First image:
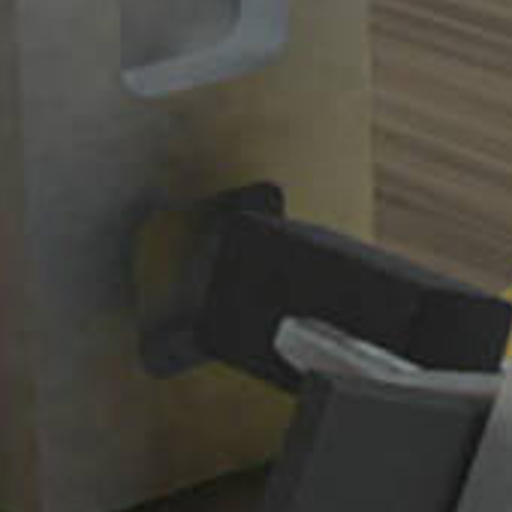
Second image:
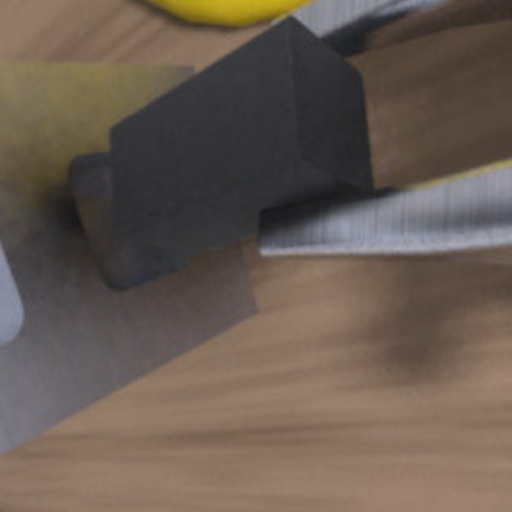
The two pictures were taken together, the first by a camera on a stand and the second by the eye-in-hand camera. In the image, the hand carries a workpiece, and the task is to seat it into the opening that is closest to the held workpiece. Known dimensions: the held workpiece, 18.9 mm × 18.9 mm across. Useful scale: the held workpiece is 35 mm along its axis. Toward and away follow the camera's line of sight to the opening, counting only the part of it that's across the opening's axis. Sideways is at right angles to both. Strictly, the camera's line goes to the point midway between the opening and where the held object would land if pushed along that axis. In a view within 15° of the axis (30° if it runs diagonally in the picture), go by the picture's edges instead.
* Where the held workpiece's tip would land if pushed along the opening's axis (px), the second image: (128, 202)
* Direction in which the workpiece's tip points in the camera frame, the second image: [-0.76, 0.13, 0.64]
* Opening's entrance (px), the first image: (213, 278)
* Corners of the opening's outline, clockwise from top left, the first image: (133, 217), (284, 173), (288, 337), (140, 385)

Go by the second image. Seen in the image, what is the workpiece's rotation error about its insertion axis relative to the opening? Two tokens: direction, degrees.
clockwise 23.8

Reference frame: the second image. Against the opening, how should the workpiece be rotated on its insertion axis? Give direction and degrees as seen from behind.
Anticlockwise 23.8°
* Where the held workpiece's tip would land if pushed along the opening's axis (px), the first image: (229, 270)
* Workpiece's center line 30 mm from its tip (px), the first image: (419, 355)

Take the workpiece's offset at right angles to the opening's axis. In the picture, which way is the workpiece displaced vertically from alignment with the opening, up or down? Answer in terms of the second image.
Up
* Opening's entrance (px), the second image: (134, 216)

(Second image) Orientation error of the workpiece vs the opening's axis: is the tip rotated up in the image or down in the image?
Down

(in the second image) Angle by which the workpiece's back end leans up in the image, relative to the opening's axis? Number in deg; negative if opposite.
5.0
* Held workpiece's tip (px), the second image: (156, 193)
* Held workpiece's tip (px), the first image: (261, 287)
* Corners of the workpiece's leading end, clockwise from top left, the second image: (108, 121), (193, 158), (199, 257), (113, 236)

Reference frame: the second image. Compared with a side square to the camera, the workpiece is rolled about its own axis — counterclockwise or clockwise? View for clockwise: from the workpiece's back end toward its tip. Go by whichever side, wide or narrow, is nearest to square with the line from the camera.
Clockwise
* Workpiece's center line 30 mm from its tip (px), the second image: (301, 126)
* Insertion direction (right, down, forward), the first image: [-0.66, -0.22, 0.72]
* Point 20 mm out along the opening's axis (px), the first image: (303, 327)
